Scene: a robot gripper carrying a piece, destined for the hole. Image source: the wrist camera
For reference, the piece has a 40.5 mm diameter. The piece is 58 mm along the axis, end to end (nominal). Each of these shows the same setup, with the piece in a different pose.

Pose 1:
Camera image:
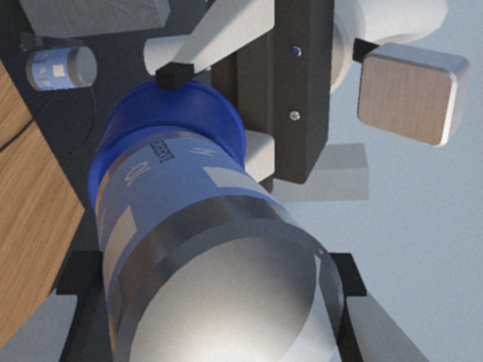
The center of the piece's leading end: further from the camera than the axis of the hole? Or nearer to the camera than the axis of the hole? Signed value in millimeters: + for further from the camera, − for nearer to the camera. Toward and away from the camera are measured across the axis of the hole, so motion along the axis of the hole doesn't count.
-8.4
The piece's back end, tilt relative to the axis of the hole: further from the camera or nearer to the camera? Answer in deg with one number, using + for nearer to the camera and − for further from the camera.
16
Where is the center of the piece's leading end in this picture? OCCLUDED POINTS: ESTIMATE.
[169, 198]
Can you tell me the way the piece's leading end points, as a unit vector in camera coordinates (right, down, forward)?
[-0.33, -0.13, 0.94]

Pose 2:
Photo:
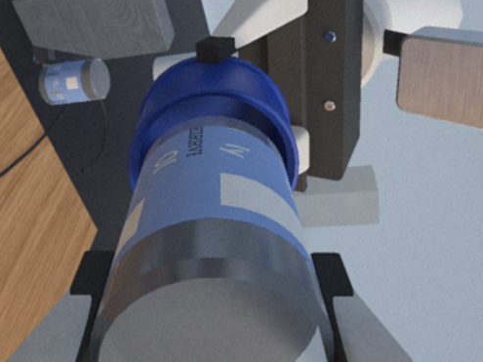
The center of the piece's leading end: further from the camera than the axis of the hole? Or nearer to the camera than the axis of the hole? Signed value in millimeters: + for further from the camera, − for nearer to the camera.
0.0
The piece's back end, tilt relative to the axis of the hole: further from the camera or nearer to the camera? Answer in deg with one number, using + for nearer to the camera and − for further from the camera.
0
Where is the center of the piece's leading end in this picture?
[213, 178]
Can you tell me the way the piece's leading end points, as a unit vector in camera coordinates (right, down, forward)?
[-0.03, -0.30, 0.95]

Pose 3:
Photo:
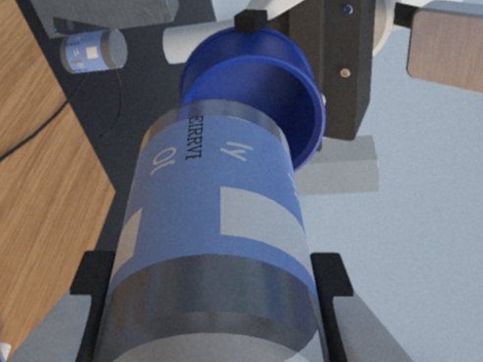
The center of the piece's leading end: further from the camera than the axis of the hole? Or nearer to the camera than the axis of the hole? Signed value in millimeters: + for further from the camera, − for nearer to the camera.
-7.3
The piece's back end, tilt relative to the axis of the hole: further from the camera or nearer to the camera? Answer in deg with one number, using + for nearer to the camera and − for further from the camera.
-10
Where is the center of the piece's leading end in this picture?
[215, 155]
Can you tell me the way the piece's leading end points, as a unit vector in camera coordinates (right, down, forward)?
[-0.01, -0.52, 0.86]

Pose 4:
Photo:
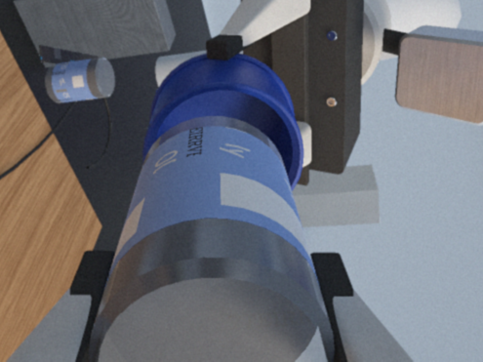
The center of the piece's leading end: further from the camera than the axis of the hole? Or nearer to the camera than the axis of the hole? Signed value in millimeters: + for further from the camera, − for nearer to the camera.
-1.5
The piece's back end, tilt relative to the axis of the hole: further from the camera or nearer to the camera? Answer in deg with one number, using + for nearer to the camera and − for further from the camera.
0
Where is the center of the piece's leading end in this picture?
[213, 178]
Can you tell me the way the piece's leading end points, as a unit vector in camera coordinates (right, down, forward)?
[-0.03, -0.30, 0.95]

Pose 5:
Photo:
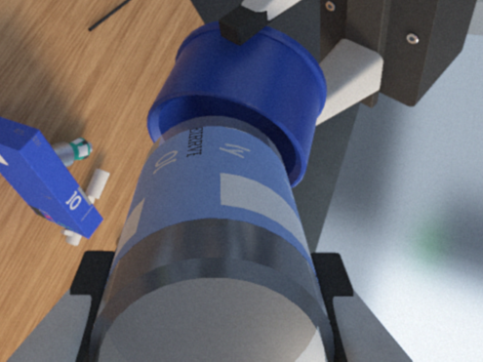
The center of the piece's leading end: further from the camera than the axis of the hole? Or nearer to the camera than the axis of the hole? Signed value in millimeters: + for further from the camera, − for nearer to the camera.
-3.0
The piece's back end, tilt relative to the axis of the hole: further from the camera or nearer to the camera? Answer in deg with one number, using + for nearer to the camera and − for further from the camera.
32
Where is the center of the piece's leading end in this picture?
[213, 178]
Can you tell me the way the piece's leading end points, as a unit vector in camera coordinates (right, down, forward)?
[-0.03, -0.30, 0.95]

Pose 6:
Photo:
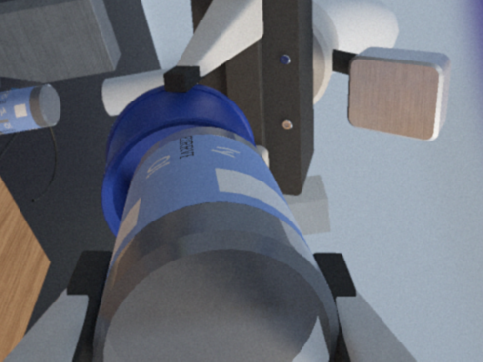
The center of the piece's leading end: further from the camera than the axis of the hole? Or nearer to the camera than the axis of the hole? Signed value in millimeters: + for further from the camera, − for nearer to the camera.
-5.2
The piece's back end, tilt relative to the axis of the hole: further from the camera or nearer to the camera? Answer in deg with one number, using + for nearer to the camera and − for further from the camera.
5
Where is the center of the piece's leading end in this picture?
[202, 192]
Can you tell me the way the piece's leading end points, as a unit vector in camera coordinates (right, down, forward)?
[-0.10, -0.17, 0.98]

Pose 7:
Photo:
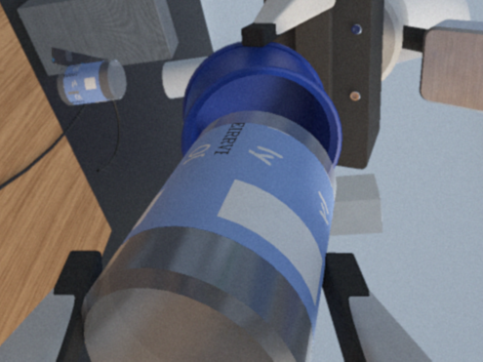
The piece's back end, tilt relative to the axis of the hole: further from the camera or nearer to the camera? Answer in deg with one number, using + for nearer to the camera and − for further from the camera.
-2
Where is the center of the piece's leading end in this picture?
[262, 172]
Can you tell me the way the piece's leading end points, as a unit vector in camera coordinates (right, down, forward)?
[0.30, -0.37, 0.88]

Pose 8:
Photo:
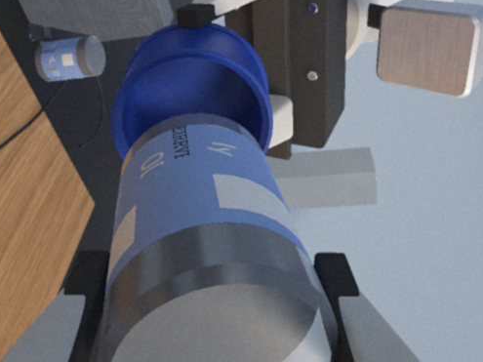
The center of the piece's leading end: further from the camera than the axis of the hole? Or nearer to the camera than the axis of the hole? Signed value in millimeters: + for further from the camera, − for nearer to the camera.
6.3
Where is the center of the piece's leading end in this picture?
[194, 175]
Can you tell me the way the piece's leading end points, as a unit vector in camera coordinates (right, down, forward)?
[-0.15, -0.33, 0.93]
